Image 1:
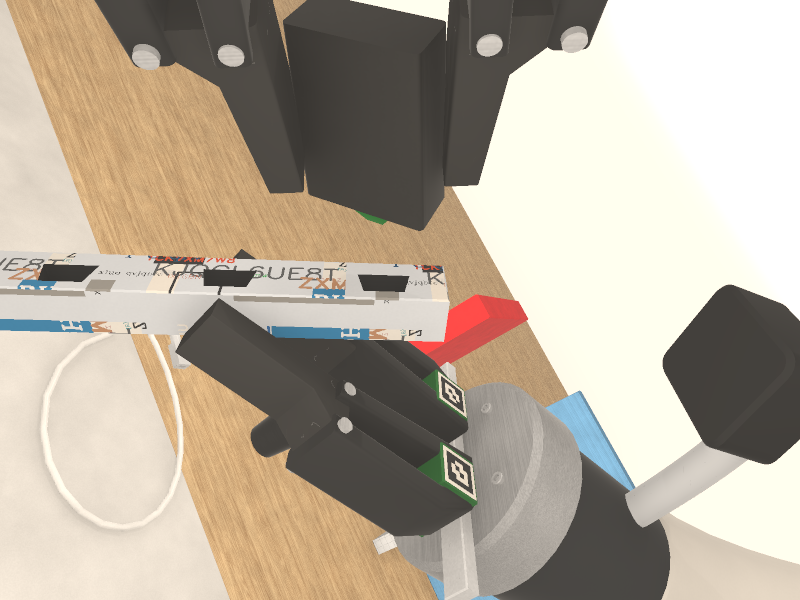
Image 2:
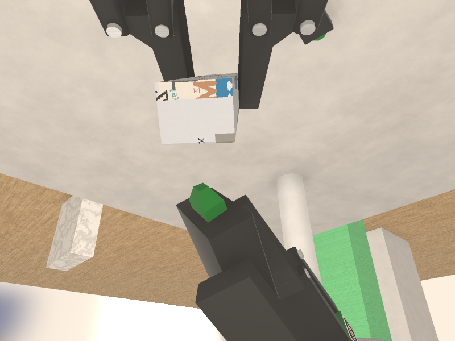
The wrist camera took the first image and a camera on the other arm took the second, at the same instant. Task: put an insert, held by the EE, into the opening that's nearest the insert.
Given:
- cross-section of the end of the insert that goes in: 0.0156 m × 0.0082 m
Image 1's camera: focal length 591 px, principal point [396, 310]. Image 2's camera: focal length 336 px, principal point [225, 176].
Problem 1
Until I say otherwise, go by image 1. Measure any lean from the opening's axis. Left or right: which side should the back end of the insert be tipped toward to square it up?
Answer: Right
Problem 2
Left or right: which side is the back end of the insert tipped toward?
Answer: Left
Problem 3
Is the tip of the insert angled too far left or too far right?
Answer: Too far right
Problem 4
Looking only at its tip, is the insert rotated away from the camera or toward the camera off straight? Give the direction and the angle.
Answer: Away from the camera, 15°
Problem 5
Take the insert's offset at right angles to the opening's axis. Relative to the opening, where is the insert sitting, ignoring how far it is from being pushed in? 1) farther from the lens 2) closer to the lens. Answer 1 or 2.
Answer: 1
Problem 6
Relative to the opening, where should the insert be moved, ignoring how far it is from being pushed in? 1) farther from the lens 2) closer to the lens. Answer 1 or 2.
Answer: 2
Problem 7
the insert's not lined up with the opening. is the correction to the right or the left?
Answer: to the right
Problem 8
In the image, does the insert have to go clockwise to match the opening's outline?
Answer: No.
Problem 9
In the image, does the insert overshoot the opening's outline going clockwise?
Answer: Yes.
